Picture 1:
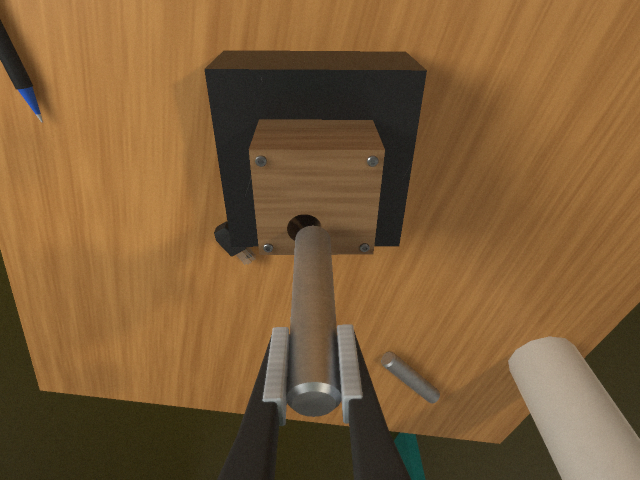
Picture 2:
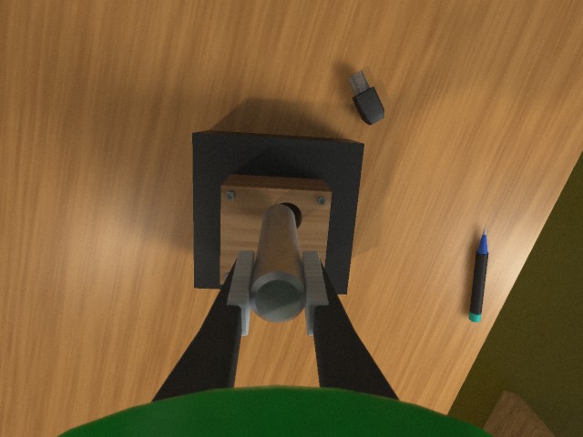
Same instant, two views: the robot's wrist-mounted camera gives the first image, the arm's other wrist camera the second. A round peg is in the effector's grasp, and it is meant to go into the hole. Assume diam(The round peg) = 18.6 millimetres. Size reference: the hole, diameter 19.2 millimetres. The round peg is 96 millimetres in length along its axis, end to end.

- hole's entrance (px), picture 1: (304, 229)
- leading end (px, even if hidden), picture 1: (312, 238)
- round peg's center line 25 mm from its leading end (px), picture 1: (313, 268)
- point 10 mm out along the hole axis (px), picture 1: (304, 239)
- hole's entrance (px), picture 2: (286, 218)
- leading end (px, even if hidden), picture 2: (278, 218)
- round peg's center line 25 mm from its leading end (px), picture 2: (278, 232)
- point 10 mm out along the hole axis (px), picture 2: (286, 222)
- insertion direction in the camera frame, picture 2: [-0.03, -0.27, 0.96]
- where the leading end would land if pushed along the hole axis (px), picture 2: (278, 215)
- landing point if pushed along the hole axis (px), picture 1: (312, 231)
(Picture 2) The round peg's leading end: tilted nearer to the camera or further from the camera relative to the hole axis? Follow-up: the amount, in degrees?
0 degrees
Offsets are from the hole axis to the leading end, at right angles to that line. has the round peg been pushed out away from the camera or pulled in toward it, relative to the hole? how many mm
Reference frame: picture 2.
pulled in toward the camera, 1.5 mm
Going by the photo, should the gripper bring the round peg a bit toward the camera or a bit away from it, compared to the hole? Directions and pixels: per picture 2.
A bit away from the camera, 1.5 mm.
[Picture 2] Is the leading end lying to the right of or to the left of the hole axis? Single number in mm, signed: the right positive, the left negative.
-4.3
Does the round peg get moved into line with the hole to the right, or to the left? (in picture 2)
right
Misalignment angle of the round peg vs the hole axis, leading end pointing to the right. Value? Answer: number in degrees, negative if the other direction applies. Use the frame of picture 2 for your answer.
0
